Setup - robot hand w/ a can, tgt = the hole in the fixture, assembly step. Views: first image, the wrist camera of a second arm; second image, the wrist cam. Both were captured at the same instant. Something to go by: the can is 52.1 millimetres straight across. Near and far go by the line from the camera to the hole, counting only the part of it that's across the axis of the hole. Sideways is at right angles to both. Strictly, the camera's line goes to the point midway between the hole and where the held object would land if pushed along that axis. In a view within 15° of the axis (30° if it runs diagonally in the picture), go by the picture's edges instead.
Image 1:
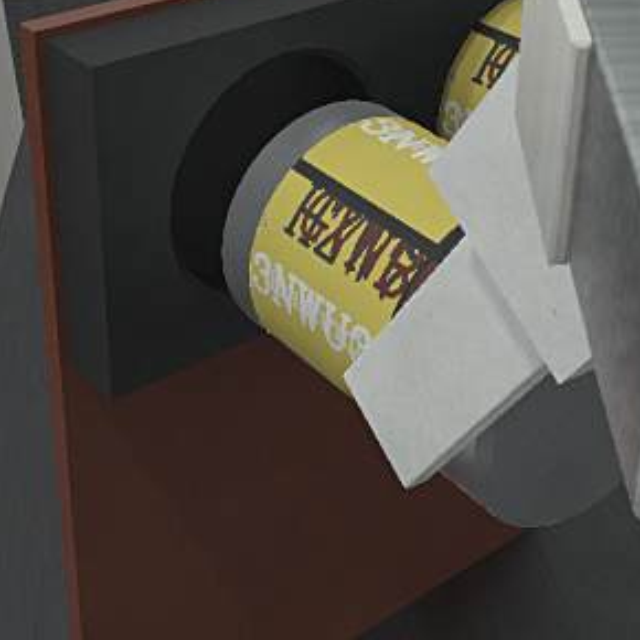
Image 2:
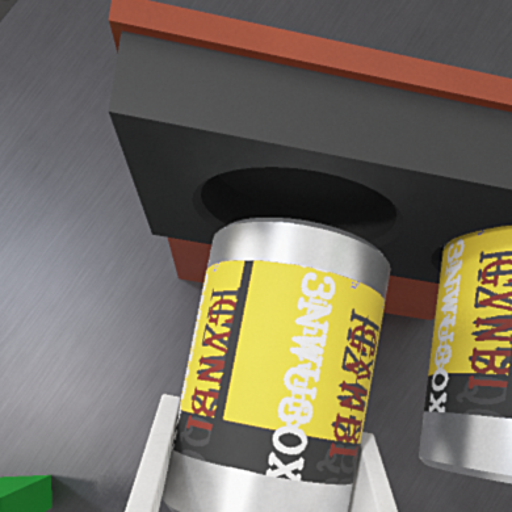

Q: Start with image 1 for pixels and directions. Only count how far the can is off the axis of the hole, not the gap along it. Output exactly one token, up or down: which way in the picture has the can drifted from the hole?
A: down

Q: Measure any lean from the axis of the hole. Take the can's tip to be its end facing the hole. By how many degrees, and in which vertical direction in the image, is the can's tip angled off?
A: 2° up

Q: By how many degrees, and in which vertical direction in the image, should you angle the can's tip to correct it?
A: 2° down

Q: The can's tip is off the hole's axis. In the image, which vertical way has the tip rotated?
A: Up

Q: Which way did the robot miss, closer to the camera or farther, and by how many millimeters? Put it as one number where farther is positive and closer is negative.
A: +6.5 mm

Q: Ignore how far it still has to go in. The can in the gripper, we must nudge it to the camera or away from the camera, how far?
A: To the camera, 6.5 mm.

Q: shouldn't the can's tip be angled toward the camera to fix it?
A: yes

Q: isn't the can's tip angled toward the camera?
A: no
